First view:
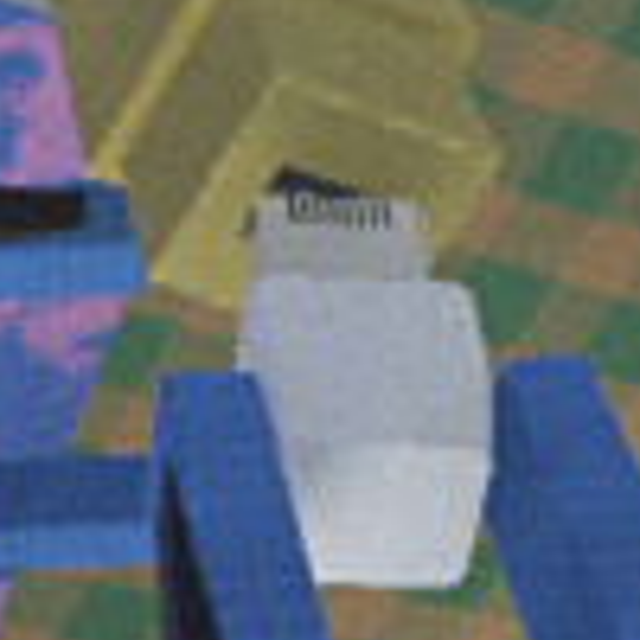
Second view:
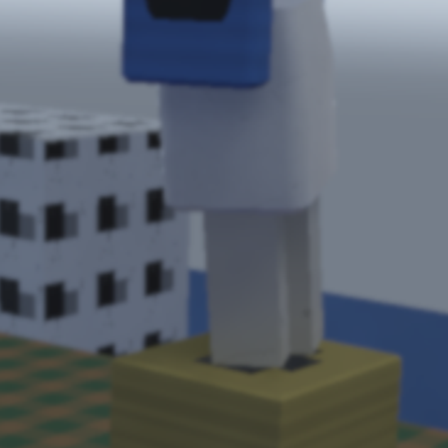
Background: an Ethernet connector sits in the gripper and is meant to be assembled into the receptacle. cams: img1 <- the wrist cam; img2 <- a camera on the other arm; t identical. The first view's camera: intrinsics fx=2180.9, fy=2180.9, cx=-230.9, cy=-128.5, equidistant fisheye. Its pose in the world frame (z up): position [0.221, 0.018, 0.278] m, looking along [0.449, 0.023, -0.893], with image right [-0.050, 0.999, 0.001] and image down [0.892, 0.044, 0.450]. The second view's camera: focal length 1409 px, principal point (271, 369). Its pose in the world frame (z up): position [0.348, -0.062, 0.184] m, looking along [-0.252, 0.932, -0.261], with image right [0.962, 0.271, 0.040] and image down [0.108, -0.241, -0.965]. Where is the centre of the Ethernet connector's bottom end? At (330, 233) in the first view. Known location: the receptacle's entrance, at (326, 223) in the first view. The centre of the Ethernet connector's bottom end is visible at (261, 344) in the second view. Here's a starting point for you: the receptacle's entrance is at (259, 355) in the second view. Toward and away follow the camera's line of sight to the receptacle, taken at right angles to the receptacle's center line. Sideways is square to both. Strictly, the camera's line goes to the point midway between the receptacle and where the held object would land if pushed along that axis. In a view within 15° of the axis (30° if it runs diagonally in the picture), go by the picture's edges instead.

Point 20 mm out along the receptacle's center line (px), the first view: (388, 397)
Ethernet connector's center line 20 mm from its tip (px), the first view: (355, 397)
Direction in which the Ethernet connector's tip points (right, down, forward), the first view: [0.14, -0.40, 0.91]
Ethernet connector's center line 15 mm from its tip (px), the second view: (254, 191)
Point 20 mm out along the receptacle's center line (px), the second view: (267, 144)
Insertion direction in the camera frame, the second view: [-0.04, 0.96, 0.26]
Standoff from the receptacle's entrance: 1.1 mm
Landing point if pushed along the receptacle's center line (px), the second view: (261, 355)
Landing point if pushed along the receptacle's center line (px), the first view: (327, 225)
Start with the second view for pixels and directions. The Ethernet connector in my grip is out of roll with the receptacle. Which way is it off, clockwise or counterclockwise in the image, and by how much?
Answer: Counterclockwise, by 23°.
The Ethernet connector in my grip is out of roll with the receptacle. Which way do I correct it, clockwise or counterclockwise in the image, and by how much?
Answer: Clockwise, by 23°.
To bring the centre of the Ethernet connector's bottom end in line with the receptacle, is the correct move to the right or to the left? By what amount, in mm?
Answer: 0.2 mm left
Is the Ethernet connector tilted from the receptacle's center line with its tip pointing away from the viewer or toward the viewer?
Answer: Away
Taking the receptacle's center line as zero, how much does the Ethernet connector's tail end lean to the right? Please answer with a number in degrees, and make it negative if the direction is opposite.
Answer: -5
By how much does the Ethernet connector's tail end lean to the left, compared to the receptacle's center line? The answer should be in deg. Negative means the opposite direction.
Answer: +5
